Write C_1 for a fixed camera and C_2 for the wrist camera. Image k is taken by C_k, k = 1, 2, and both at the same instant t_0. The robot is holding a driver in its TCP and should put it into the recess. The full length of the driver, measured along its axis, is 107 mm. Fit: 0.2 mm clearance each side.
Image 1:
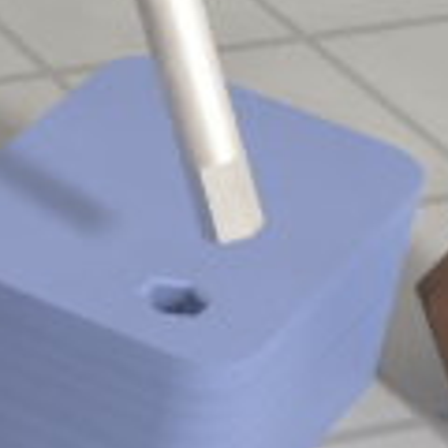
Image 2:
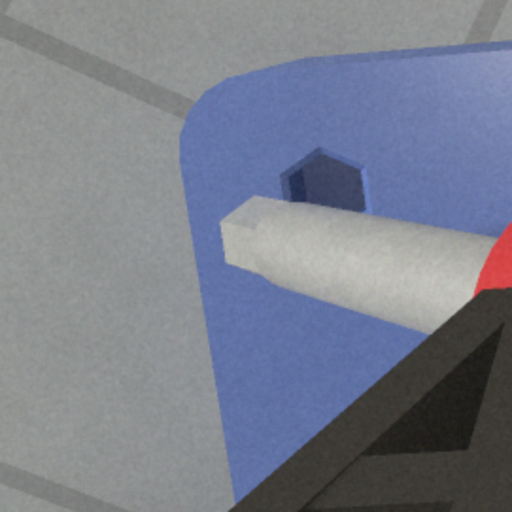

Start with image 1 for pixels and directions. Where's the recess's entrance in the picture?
(175, 296)
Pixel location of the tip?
(234, 234)
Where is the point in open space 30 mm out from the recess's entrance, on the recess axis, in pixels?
(223, 79)
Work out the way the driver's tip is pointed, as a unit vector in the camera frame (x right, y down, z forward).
[0.30, 0.93, 0.20]
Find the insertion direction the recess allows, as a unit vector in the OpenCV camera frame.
[-0.10, 0.88, 0.46]
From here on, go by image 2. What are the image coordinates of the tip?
(258, 236)
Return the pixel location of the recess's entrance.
(326, 194)
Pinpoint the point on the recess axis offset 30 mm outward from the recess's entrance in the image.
(268, 244)
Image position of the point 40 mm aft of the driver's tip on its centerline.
(446, 283)
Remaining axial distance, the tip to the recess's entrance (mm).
10 mm
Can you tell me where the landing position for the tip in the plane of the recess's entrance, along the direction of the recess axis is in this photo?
(278, 219)
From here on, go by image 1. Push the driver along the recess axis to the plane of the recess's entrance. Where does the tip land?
(218, 304)
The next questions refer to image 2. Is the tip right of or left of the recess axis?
Left
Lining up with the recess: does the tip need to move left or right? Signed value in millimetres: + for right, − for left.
5
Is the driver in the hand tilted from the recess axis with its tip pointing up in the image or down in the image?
Down
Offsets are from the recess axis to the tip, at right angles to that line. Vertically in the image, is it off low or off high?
Low
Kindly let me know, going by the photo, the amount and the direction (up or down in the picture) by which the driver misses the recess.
Down, 2 mm
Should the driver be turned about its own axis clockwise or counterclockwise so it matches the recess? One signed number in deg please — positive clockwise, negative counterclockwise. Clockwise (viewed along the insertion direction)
-0.8
